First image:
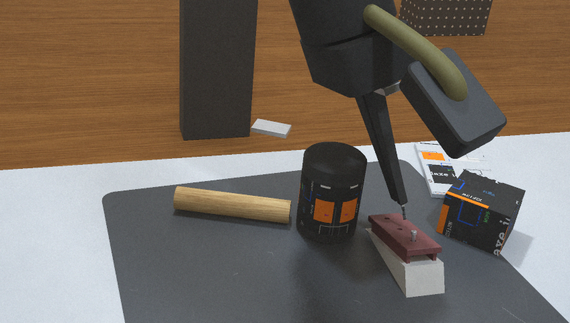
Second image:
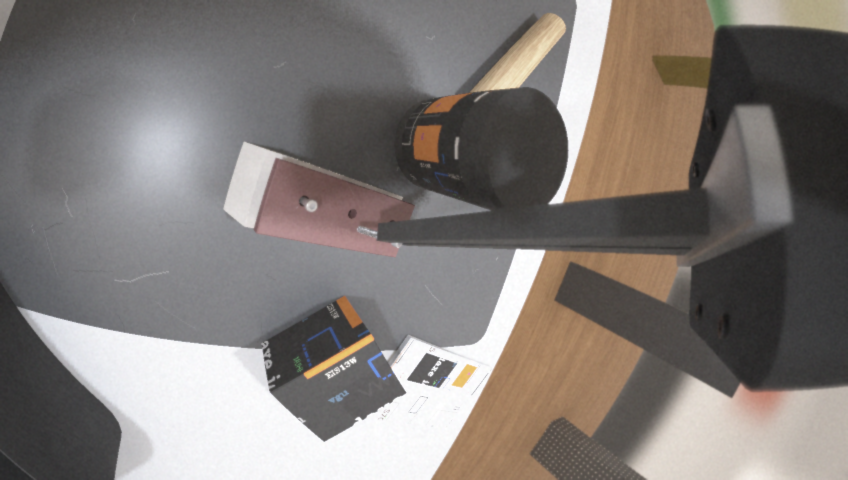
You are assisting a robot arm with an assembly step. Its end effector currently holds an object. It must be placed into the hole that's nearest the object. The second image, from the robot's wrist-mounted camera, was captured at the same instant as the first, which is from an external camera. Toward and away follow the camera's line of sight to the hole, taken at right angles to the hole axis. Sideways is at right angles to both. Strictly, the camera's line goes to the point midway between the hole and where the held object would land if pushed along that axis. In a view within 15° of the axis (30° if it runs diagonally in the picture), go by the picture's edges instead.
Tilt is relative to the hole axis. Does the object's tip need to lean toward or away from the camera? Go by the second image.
It needs to lean away from the camera.

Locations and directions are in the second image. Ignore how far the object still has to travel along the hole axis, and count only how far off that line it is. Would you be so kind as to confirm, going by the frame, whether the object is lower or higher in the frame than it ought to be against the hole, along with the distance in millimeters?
Lower, 4 mm

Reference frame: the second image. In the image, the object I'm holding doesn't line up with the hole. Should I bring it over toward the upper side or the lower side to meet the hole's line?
upper

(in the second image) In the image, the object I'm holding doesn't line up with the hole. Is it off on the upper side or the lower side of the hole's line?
lower

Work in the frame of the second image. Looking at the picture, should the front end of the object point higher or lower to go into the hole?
higher

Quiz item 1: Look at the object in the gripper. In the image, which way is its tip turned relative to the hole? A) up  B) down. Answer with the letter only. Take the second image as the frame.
B
